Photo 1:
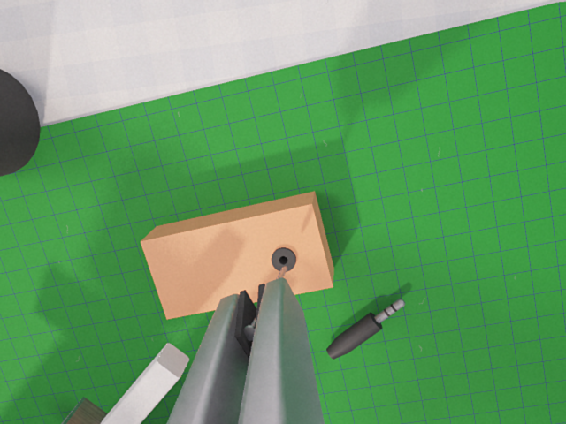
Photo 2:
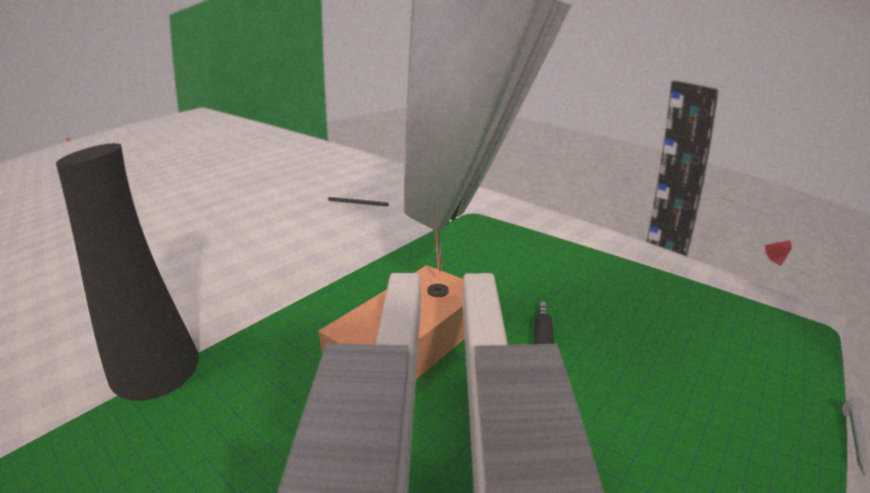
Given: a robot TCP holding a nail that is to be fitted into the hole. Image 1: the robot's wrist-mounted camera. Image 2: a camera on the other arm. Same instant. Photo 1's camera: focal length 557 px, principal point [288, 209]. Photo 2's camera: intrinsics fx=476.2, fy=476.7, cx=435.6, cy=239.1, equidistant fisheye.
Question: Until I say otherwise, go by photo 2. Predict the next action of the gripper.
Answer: Tilt the nail's back end 4° to the right and 6° further from the camera, pivoting on its leading end. Move the nail 0.9 mm to the left and 1.7 mm nearer to the camera. Then guide it straight in.
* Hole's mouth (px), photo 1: [283, 260]
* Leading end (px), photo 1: [286, 266]
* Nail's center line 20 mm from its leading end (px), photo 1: [273, 290]
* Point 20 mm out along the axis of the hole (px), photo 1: [277, 282]
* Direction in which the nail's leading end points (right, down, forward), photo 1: [0.21, -0.31, 0.93]
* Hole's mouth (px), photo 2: [437, 289]
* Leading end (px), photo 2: [440, 272]
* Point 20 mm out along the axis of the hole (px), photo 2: [438, 247]
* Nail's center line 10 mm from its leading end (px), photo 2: [438, 252]
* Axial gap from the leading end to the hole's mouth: 7.3 mm
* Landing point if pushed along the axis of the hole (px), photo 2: [440, 287]
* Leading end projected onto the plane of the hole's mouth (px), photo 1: [288, 258]

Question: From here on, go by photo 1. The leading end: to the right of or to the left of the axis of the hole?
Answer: Right

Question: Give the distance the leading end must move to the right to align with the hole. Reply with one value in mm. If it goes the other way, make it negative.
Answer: -1.5
